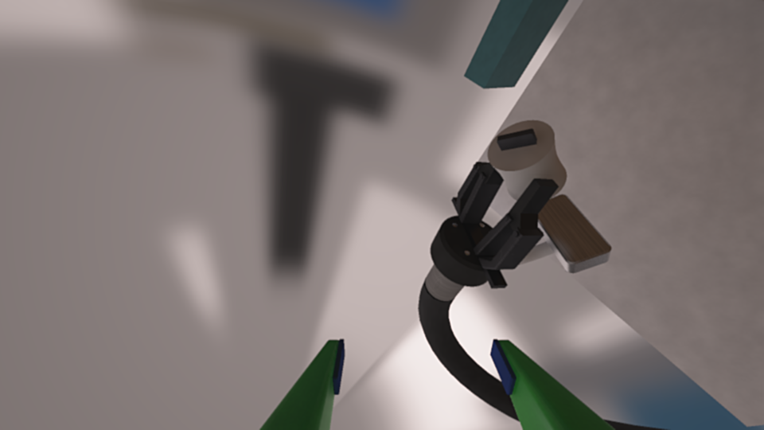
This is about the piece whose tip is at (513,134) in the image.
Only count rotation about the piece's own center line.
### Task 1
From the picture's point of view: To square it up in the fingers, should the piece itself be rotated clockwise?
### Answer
no
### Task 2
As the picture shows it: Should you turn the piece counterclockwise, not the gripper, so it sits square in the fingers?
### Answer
yes
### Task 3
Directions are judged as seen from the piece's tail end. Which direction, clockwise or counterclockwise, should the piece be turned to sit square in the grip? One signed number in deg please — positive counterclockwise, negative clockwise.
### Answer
-32
